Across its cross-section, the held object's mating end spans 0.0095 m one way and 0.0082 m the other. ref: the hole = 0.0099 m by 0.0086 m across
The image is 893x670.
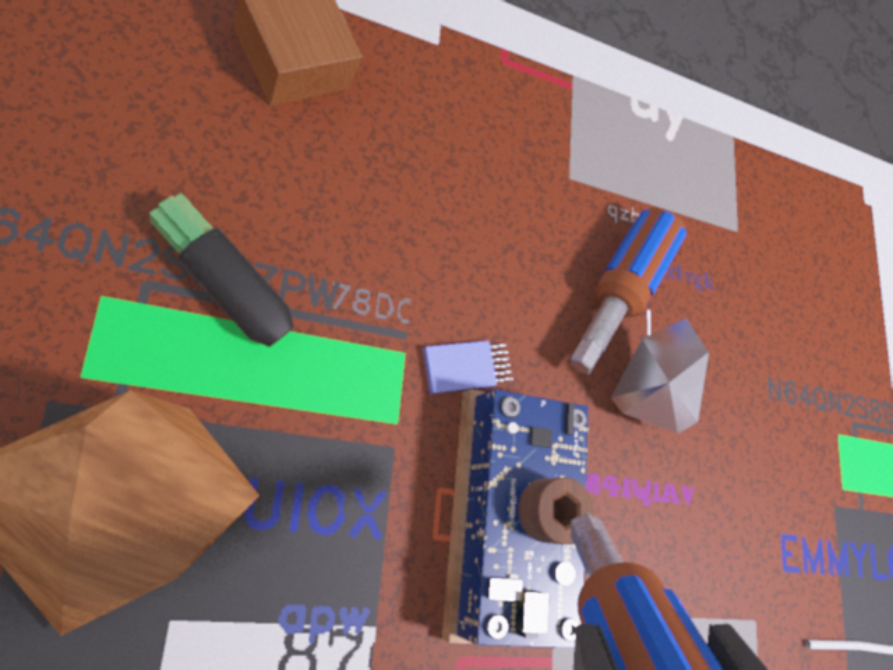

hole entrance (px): (566, 510)
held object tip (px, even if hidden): (585, 527)
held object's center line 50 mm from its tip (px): (642, 647)
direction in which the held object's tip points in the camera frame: [-0.02, -0.19, 0.98]
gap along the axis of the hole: 20.4 mm
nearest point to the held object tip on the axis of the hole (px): (606, 511)
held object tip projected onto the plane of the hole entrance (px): (546, 525)
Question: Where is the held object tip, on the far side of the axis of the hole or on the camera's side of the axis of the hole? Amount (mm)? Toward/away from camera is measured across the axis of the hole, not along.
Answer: camera's side, 7.3 mm
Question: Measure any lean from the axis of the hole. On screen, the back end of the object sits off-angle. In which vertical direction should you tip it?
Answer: Up
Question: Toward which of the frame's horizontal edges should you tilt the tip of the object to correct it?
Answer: Toward the bottom edge
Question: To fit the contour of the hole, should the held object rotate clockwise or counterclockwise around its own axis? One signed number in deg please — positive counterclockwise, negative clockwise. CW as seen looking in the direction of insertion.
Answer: -10
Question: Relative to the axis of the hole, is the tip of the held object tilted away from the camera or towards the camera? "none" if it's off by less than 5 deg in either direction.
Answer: away
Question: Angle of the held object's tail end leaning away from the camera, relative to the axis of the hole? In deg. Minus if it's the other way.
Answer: -21
